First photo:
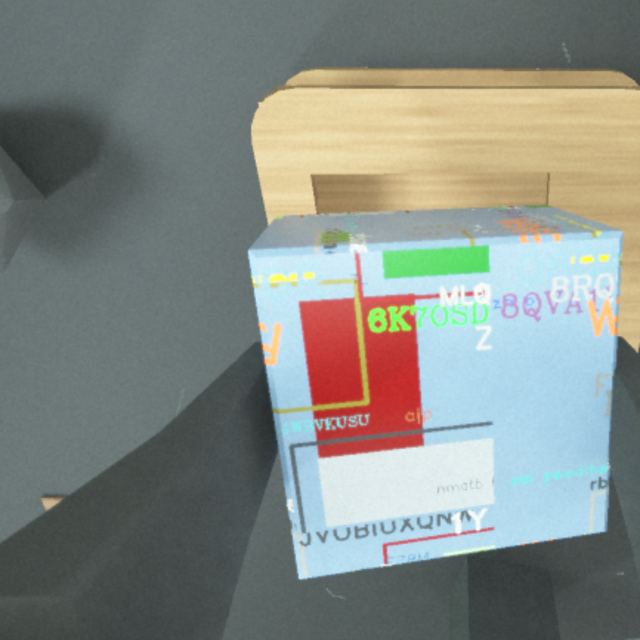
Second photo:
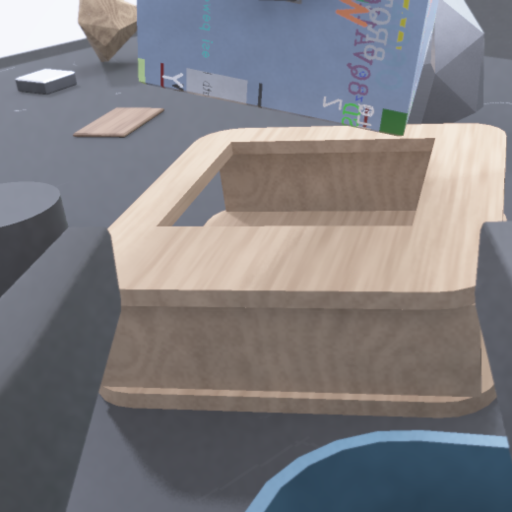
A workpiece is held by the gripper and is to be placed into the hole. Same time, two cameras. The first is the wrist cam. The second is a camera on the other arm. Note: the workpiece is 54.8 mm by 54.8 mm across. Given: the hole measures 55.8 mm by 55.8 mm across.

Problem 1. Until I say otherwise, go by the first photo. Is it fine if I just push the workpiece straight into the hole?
Not yet. Tilt the workpiece's rear end 8° left and 15° to the far side, pivoting on its leading end. Move the workpiece 2 mm right. Then push it straight in.
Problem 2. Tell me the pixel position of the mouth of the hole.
(436, 281)
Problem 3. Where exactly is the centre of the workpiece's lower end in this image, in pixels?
(424, 337)
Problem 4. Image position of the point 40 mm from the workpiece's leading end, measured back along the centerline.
(453, 409)
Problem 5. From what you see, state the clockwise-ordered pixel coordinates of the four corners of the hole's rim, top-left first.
(310, 174), (549, 172), (538, 368), (341, 373)
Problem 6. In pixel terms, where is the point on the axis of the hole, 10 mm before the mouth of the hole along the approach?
(435, 299)
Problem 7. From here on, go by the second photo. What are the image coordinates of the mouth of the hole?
(309, 177)
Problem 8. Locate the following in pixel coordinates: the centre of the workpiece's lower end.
(300, 57)
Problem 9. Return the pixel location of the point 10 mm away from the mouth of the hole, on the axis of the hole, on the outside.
(304, 137)
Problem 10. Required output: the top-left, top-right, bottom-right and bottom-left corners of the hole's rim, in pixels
(231, 141), (435, 137), (412, 225), (155, 226)
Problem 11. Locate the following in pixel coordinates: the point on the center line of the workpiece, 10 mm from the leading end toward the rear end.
(304, 15)
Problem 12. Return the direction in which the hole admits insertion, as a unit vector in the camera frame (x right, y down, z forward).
[0.07, 0.89, 0.45]
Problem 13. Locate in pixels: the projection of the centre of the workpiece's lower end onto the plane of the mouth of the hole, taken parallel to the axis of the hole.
(313, 174)
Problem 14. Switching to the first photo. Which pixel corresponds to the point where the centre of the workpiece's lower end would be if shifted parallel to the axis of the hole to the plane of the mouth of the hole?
(428, 279)
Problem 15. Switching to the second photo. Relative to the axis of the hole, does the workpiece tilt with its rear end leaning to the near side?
yes
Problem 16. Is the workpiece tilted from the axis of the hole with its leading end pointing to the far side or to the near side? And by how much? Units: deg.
far side, 13°
